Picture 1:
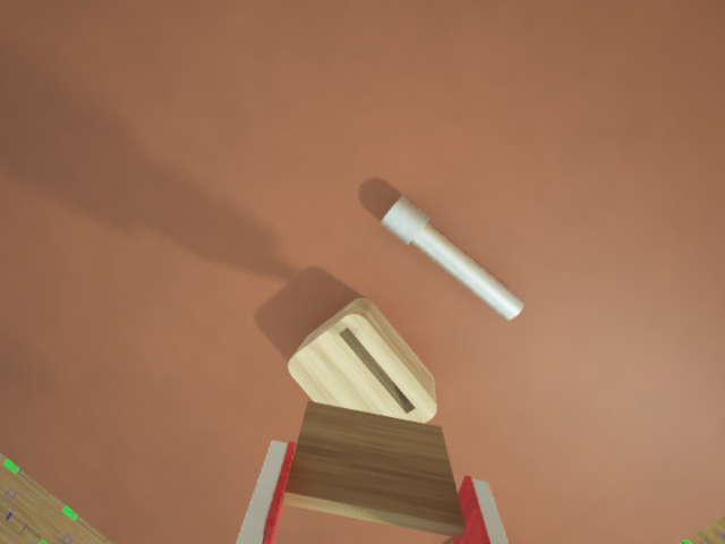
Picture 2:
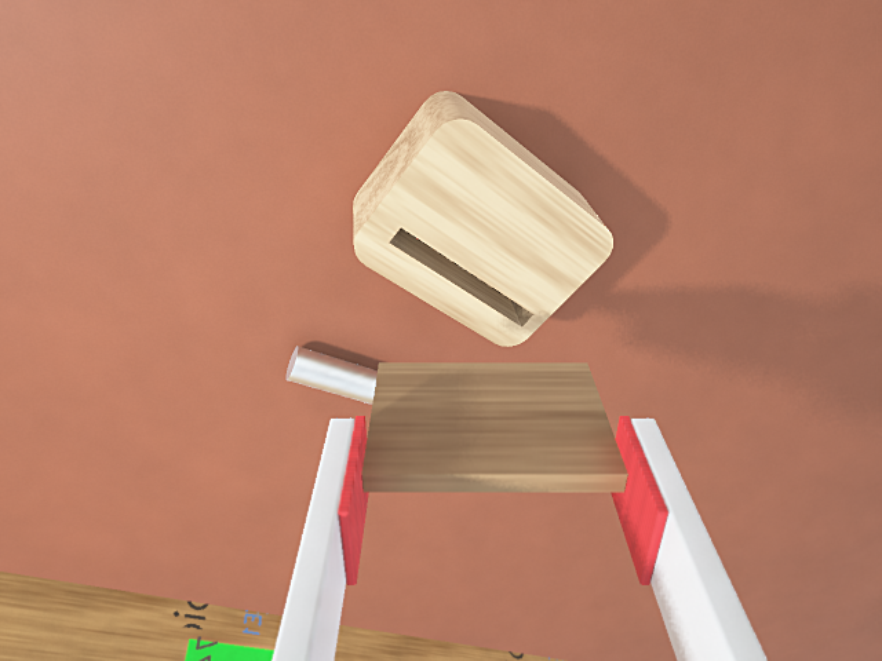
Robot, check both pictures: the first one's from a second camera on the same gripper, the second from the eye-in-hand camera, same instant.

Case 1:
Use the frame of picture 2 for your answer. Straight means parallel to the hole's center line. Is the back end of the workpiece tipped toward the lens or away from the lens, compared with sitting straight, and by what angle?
Toward the lens, 6.5°
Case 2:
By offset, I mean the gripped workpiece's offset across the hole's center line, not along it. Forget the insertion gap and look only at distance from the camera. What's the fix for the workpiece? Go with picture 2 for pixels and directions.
Move it toward the camera.
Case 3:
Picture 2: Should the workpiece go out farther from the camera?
No
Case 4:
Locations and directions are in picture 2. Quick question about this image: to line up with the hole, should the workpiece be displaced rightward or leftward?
It should be displaced rightward.
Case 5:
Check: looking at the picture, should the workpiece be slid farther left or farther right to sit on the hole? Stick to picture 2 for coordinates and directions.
Farther right
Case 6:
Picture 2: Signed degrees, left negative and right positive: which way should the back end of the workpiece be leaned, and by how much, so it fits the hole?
+5.6°
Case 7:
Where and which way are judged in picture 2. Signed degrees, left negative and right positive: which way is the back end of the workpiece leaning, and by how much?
-5.6°
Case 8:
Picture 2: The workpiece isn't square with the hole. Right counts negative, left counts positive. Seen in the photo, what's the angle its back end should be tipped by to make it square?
-5.6°
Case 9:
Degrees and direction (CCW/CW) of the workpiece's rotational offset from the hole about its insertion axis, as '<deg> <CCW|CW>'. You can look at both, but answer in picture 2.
38.4 CCW
